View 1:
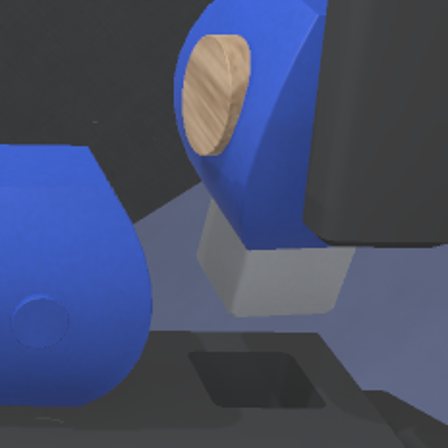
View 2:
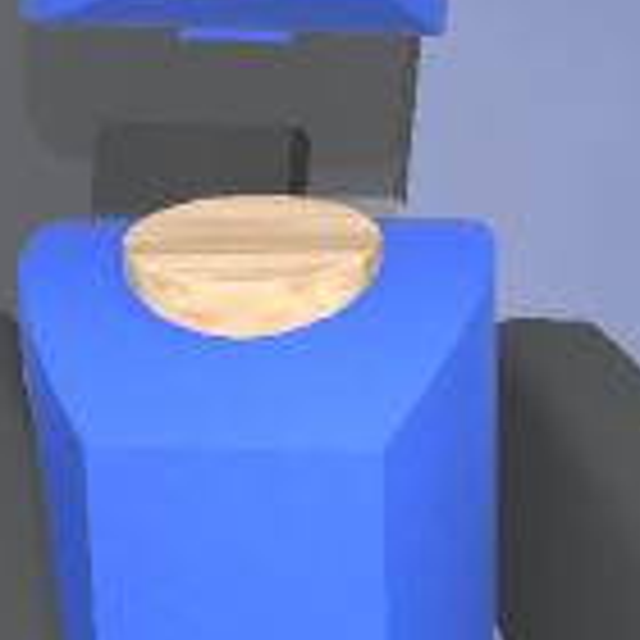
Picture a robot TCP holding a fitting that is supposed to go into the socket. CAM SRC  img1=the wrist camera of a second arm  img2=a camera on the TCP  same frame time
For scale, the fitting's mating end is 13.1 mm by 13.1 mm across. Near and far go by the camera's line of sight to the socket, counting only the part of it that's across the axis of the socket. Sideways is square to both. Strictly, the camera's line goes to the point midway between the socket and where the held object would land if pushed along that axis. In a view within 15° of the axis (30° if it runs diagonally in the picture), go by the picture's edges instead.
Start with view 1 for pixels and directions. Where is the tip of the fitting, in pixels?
(261, 284)
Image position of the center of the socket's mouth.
(254, 378)
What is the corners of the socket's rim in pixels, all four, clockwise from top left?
(185, 351), (289, 352), (329, 408), (215, 407)
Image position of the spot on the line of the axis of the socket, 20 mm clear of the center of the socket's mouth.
(288, 229)
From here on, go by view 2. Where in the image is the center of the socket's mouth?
(197, 224)
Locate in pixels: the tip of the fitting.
(298, 295)
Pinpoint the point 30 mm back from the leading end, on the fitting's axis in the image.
(251, 516)
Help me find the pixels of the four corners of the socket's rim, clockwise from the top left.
(95, 119), (312, 126), (296, 325), (86, 318)
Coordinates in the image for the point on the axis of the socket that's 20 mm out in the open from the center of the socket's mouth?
(218, 345)
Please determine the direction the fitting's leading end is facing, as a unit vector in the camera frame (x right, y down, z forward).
[0.20, -0.35, 0.92]
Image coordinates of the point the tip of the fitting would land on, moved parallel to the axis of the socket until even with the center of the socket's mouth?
(282, 236)
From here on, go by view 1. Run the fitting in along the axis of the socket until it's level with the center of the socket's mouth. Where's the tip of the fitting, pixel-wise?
(245, 356)
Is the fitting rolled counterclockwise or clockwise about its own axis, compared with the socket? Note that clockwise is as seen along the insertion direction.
Counterclockwise
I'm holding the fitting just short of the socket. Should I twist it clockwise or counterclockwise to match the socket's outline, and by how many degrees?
Clockwise, 6 degrees.
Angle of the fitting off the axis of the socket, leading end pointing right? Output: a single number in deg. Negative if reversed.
-4
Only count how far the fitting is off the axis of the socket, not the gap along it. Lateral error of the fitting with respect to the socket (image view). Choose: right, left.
Left
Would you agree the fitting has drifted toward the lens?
No
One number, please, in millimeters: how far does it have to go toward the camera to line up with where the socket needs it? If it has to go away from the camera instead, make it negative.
+5.3 mm
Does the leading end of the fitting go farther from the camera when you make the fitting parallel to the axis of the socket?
No
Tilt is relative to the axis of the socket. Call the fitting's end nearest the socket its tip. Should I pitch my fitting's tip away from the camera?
No.
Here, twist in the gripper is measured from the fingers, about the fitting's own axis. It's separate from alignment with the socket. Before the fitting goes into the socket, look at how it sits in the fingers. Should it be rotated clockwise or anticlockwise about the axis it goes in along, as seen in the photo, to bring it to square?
It should be rotated clockwise.
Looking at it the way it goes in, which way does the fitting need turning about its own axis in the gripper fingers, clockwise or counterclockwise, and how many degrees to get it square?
6° clockwise
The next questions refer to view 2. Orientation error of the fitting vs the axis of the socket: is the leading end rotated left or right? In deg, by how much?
Right, 10 degrees
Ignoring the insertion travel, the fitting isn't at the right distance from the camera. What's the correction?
Bring it closer to the camera.
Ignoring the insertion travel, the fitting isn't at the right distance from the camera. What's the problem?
It's too far from the camera.
